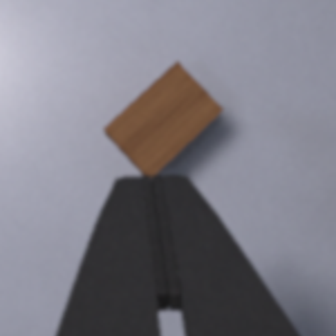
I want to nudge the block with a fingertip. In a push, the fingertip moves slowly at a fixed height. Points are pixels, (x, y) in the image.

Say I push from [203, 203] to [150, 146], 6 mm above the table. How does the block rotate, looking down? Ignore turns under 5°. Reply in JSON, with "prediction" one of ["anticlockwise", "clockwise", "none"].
{"prediction": "clockwise"}
